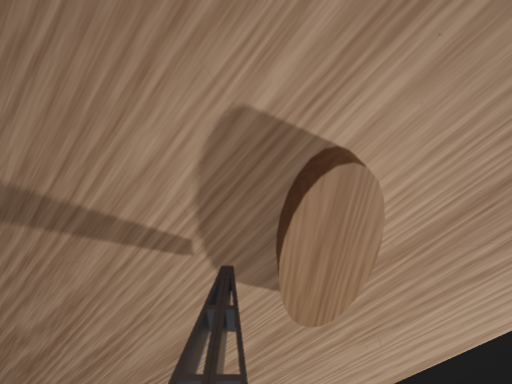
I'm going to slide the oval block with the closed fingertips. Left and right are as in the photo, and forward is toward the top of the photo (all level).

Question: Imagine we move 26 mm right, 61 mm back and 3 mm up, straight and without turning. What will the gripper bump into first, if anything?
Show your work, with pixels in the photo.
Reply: Path of the gripper's tip: (228, 273) to (275, 350)
Height above the table: 11 mm to 14 mm
Nothing is in the way.
Answer: Nothing
